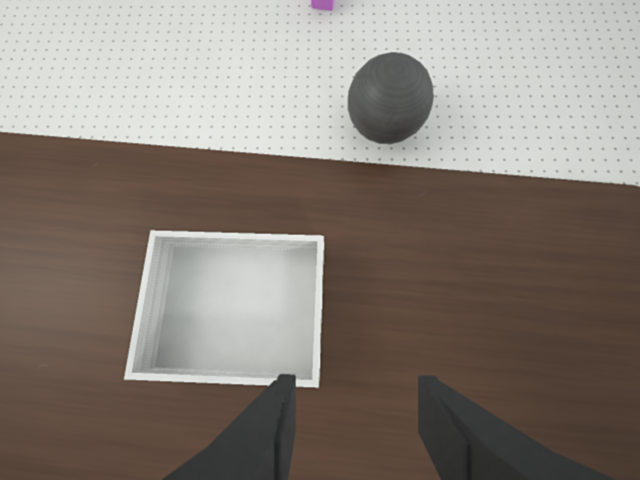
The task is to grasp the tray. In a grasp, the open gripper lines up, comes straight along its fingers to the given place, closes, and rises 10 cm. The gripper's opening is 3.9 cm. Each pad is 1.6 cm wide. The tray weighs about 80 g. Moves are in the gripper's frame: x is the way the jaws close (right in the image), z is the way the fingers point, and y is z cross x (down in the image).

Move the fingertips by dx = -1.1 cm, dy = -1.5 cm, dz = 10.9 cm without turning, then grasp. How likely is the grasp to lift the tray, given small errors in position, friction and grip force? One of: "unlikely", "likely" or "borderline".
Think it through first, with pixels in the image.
Open fingertips: (293, 297) and (353, 297)
Their height above the table: 3.9 cm
Way in: clear.
Between the pads: nothing. They close 0.4 cm short of it.
Answer: unlikely
